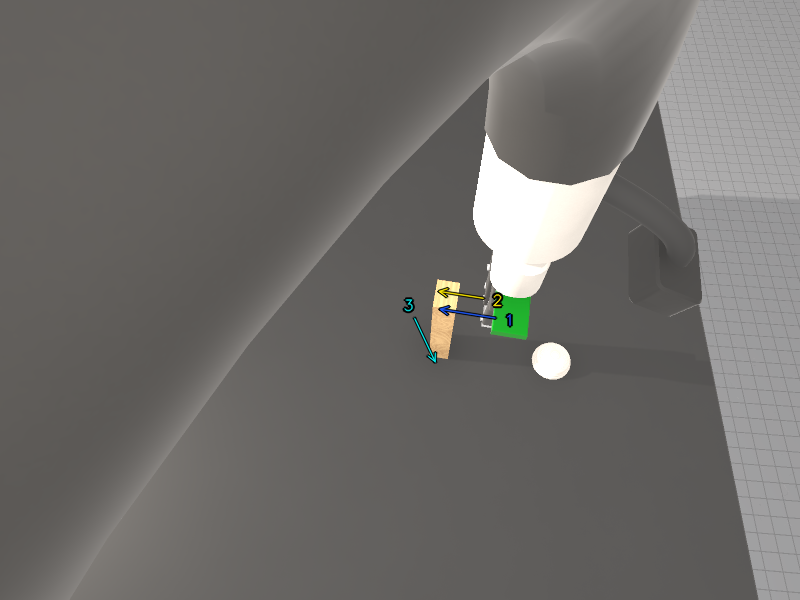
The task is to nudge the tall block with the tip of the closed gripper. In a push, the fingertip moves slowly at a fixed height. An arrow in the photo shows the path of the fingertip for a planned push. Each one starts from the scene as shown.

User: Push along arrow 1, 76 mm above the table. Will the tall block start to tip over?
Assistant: Yes.

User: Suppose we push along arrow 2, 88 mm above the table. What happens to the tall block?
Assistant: It starts to tip over.
